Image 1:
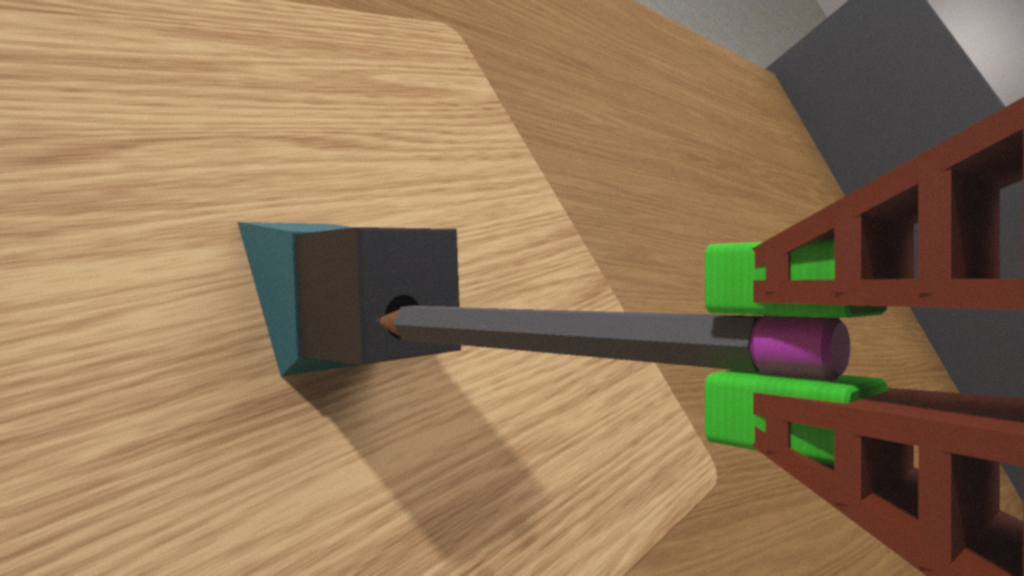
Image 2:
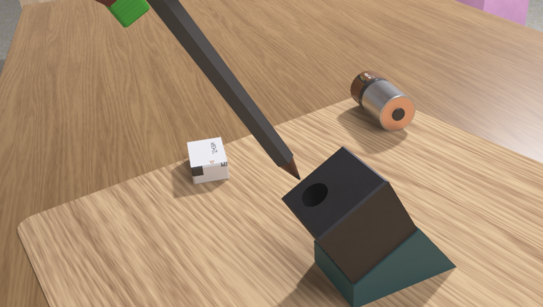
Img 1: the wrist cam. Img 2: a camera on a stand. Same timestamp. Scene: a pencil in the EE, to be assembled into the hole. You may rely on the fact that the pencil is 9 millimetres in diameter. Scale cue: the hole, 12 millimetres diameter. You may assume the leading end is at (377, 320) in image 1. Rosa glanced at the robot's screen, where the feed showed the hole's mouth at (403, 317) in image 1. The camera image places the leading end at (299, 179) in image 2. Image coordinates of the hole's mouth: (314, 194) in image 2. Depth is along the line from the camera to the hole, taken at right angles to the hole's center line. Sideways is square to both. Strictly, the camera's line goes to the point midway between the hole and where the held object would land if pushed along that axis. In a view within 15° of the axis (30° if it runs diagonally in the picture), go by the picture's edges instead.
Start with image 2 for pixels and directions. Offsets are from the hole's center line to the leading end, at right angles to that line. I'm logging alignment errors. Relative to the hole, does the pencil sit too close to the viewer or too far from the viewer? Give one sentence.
It sits too far from the viewer.
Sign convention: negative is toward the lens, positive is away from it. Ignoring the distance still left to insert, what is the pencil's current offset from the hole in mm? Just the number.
10.0
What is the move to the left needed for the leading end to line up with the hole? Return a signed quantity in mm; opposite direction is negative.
-0.9
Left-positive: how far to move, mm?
-0.9 mm
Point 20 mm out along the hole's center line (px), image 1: (451, 319)
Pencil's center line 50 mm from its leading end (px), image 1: (516, 329)
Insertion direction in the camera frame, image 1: [-0.71, 0.01, 0.71]
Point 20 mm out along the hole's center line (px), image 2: (291, 164)
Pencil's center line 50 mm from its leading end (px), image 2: (235, 95)
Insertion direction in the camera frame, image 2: [0.50, 0.63, 0.60]
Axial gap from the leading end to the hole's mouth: 2.9 mm
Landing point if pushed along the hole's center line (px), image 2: (302, 183)
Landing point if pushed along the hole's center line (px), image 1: (371, 320)
